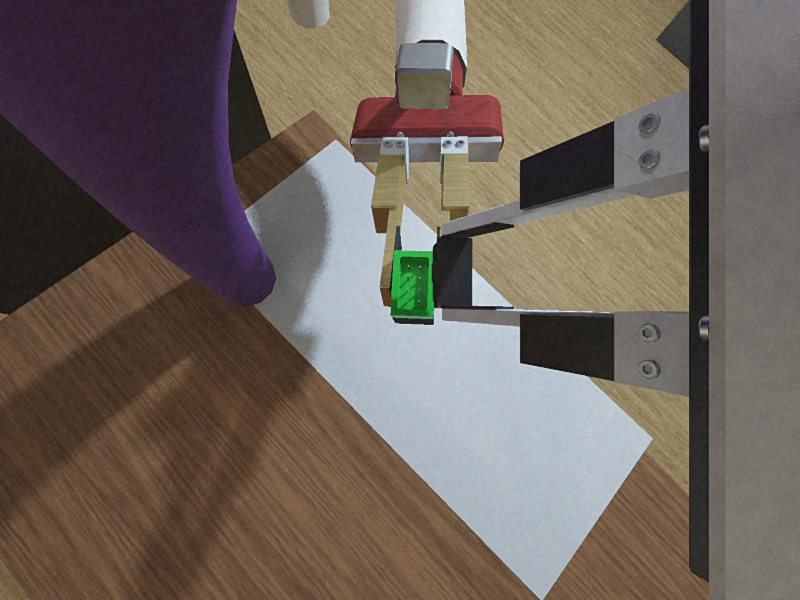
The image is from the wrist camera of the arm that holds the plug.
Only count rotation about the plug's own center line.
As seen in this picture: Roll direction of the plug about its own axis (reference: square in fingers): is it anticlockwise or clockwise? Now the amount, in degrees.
0 degrees
